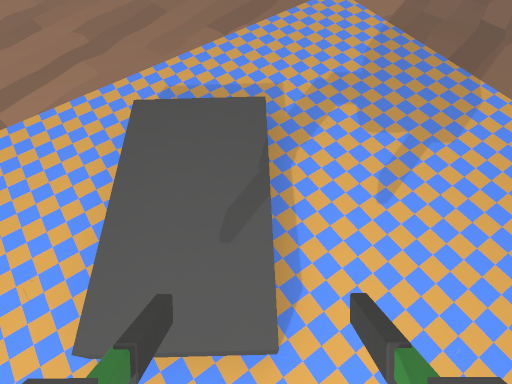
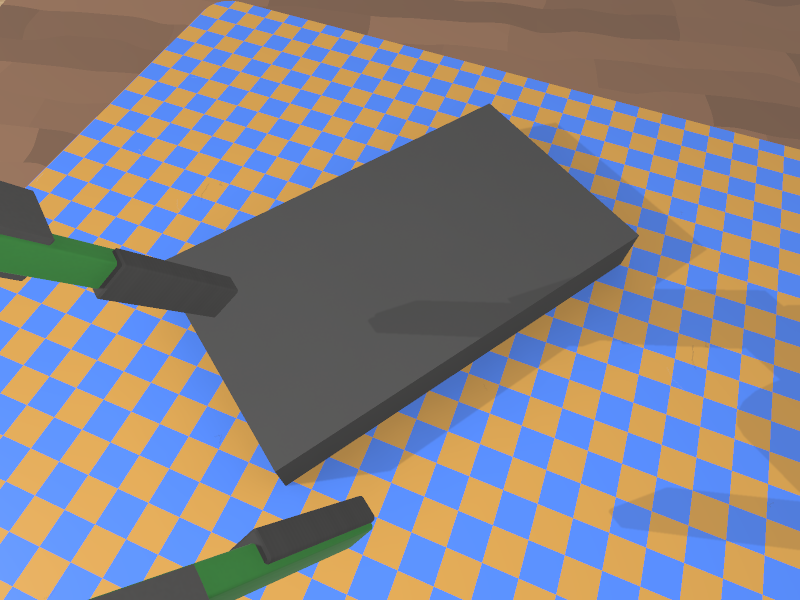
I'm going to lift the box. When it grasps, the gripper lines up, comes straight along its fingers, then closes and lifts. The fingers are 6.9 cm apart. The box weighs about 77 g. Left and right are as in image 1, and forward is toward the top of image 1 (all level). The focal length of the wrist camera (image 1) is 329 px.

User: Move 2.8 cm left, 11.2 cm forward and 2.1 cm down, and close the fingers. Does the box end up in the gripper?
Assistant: No.

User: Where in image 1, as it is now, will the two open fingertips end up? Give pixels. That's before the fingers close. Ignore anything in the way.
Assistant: (160, 129) and (270, 128)
